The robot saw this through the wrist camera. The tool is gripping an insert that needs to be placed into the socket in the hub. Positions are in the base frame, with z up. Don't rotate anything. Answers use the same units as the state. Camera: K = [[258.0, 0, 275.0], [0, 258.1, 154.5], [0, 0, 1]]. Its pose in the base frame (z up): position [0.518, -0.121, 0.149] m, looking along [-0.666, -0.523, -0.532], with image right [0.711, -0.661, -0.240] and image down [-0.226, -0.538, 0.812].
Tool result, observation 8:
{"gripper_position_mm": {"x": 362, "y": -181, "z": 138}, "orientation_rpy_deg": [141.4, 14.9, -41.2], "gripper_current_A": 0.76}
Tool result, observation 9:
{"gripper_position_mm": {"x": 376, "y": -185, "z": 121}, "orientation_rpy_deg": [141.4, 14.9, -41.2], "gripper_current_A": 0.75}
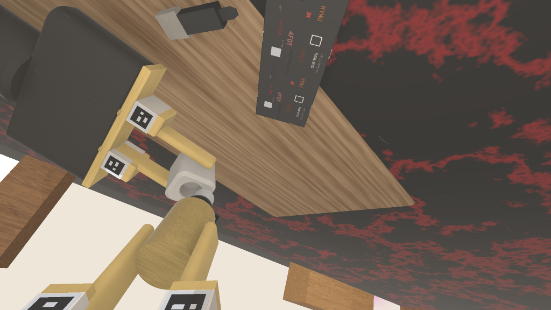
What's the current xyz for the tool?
{"x": 376, "y": -185, "z": 121}
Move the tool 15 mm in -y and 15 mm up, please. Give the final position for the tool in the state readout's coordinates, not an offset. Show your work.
Now at {"x": 376, "y": -185, "z": 121}
Move by {"x": 0, "y": -15, "z": 15}
x: 376 + 0 = 376
y: -185 - 15 = -200
z: 121 + 15 = 136
=> {"x": 376, "y": -200, "z": 136}
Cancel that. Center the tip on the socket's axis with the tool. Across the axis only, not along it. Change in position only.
{"x": -3, "y": 10, "z": 2}
